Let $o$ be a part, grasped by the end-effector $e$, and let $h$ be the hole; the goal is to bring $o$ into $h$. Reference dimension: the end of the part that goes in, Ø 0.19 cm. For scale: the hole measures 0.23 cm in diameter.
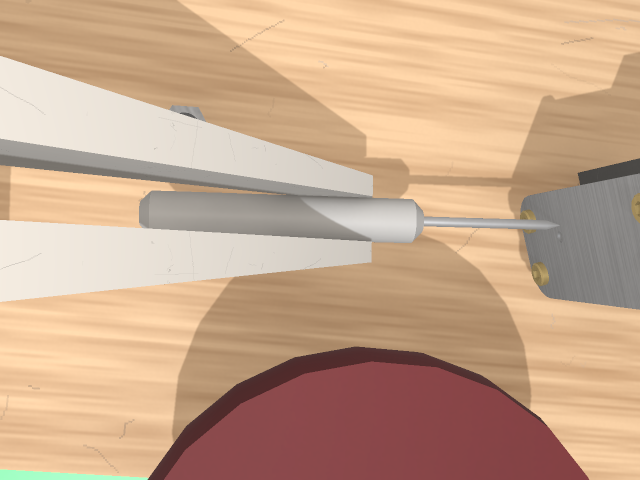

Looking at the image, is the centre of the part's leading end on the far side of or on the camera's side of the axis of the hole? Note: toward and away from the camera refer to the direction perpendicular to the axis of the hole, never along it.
camera's side

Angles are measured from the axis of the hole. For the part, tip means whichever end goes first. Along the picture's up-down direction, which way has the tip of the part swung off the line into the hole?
Downward

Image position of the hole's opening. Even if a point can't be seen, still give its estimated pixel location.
[560, 236]

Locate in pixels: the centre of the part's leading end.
[559, 225]

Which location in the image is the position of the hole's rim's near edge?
[562, 236]

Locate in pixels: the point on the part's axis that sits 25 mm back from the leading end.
[437, 221]

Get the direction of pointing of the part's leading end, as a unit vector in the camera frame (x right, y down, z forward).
[0.99, 0.02, 0.13]

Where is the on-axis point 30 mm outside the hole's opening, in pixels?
[418, 270]

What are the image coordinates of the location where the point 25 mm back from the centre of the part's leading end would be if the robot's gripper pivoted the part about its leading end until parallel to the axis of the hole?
[440, 253]

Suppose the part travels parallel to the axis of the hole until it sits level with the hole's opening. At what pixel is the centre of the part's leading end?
[560, 225]

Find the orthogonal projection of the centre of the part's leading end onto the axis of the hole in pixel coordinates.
[559, 237]
